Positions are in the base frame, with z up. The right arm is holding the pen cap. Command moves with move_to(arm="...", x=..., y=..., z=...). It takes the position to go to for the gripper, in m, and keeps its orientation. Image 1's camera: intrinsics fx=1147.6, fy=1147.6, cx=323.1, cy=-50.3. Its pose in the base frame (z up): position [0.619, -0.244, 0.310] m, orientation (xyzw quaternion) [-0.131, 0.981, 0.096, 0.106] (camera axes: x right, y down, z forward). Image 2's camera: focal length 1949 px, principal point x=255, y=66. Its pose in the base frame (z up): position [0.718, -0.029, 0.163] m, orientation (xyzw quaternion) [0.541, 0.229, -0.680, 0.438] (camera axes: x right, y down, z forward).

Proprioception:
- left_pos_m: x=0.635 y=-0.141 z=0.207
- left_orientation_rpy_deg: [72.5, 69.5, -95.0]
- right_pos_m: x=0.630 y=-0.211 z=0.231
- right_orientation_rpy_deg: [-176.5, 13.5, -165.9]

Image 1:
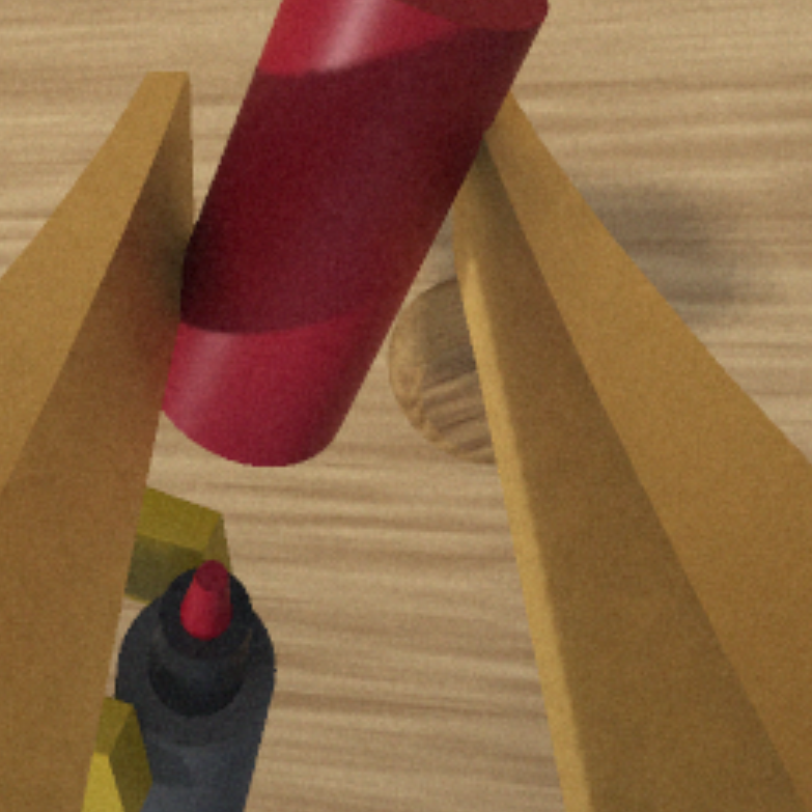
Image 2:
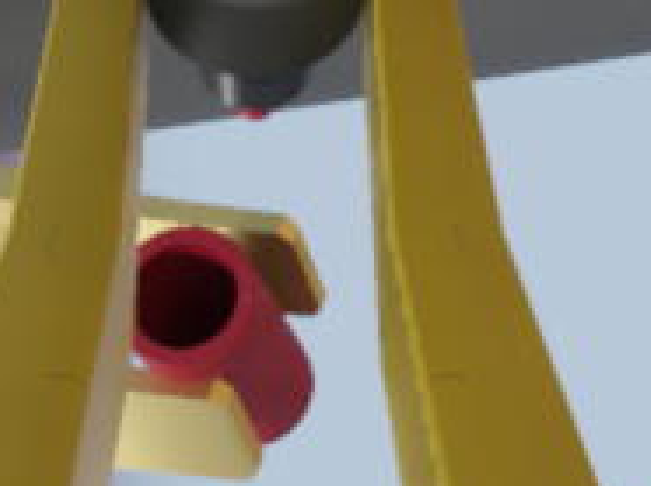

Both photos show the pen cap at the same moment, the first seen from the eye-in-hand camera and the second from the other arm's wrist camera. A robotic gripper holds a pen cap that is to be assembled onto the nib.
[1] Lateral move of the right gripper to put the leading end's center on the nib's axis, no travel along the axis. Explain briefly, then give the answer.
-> Now at x=0.630 y=-0.211 z=0.231
Move by x=0.002 y=-0.003 z=-0.007
x: 0.630 + 0.002 = 0.632
y: -0.211 - 0.003 = -0.214
z: 0.231 - 0.007 = 0.224
So: move_to(arm="right", x=0.632, y=-0.214, z=0.224)

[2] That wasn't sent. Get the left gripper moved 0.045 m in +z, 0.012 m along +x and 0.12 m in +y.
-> move_to(arm="left", x=0.647, y=-0.021, z=0.252)
